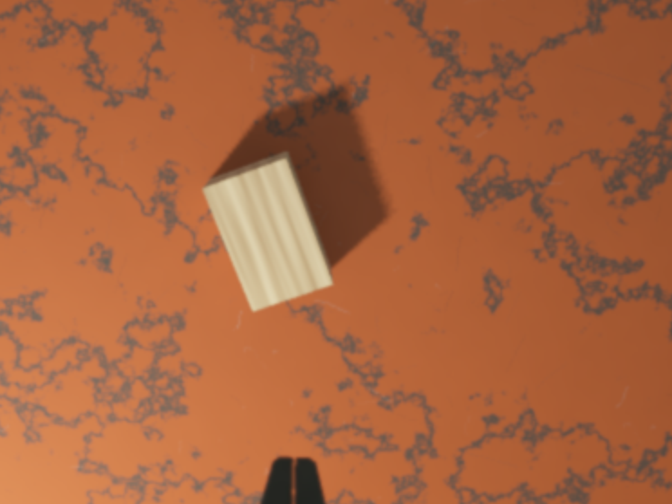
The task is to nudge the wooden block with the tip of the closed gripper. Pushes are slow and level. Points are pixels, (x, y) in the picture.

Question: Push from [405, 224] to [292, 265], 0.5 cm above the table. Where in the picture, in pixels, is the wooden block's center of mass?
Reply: [270, 231]

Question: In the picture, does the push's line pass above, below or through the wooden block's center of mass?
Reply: Below it

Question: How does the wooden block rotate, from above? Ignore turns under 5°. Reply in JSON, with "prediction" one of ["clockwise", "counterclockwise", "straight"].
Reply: {"prediction": "clockwise"}
